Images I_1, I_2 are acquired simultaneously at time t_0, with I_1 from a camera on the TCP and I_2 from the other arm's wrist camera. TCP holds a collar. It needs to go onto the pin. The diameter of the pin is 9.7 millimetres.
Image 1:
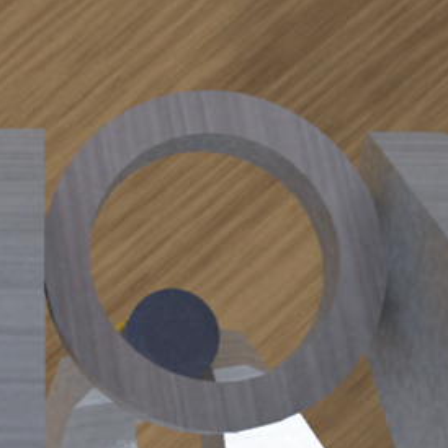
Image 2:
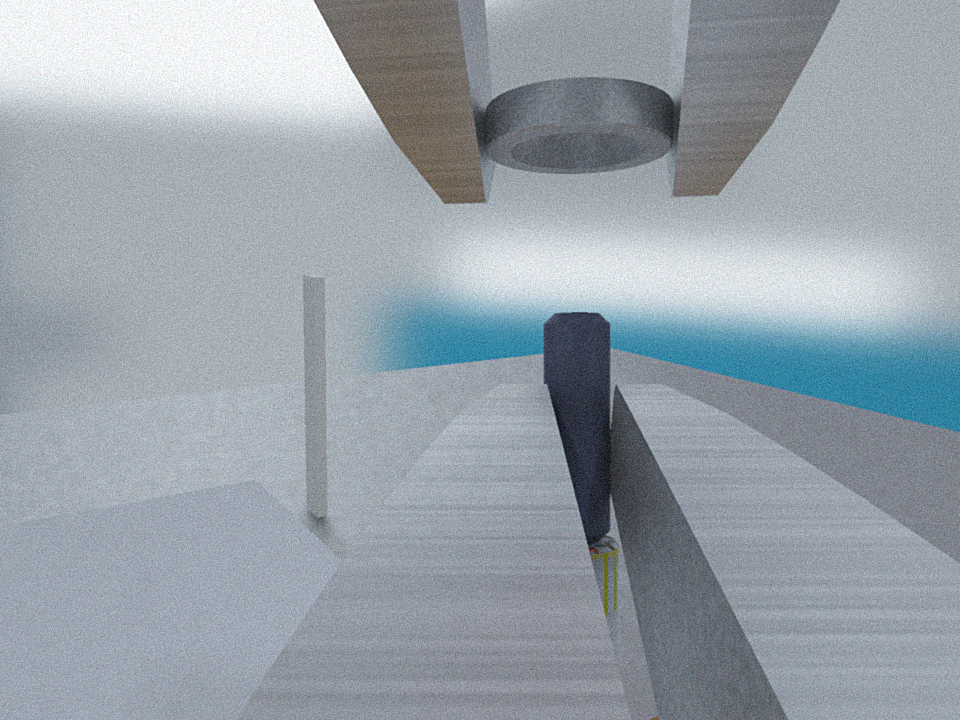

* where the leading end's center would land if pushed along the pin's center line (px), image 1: [174, 304]
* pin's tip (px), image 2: [576, 313]
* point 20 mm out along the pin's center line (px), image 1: [199, 307]
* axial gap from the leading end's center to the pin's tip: 24.3 mm
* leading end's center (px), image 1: [204, 266]
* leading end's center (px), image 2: [577, 152]
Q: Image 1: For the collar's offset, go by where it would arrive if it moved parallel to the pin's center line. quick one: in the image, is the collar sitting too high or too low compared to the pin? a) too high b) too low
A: a
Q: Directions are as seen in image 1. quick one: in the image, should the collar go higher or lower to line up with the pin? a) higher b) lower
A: b
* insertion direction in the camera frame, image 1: [-0.01, 0.31, 0.95]
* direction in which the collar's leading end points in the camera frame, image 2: [0.00, 1.00, 0.01]
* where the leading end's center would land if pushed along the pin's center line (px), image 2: [577, 314]
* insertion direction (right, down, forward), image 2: [0.00, 1.00, 0.01]
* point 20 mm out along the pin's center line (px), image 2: [576, 176]
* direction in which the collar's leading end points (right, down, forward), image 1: [-0.01, 0.31, 0.95]
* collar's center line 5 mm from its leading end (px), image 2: [577, 118]
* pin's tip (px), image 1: [174, 333]
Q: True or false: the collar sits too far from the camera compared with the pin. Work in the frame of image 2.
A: True
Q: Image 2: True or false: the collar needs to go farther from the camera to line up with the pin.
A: False
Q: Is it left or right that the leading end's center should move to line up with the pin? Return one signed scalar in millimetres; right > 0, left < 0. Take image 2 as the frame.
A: -0.1
